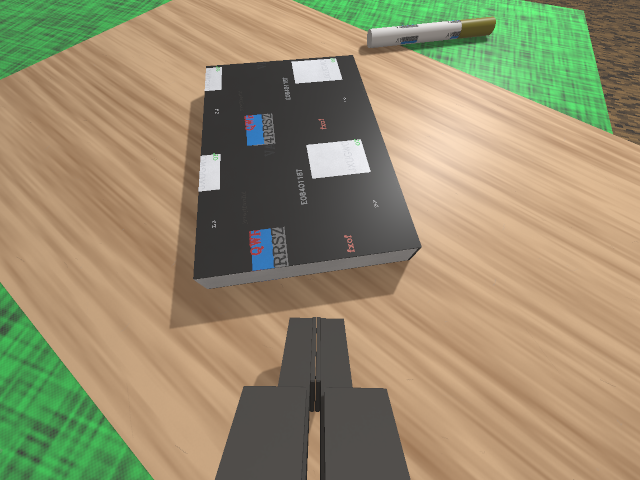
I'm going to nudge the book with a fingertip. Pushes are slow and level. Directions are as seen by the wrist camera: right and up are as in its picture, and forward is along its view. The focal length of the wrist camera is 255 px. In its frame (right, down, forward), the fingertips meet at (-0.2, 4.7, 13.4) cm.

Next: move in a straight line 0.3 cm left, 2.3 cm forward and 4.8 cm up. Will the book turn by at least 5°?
No.

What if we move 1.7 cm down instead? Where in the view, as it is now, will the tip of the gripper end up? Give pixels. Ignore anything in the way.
(316, 362)

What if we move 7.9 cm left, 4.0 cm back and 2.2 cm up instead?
(100, 309)

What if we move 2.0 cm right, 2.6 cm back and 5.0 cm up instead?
(363, 232)
